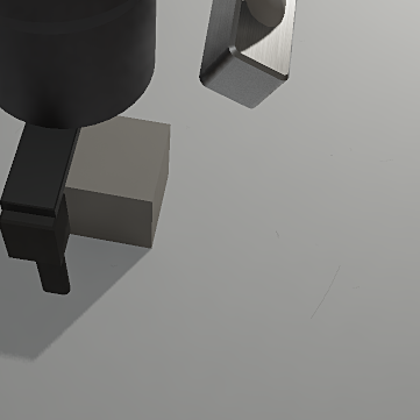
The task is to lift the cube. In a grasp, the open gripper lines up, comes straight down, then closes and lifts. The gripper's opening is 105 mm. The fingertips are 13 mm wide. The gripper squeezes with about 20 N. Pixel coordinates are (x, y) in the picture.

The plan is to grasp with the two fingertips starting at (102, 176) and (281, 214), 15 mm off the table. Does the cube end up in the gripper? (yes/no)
no
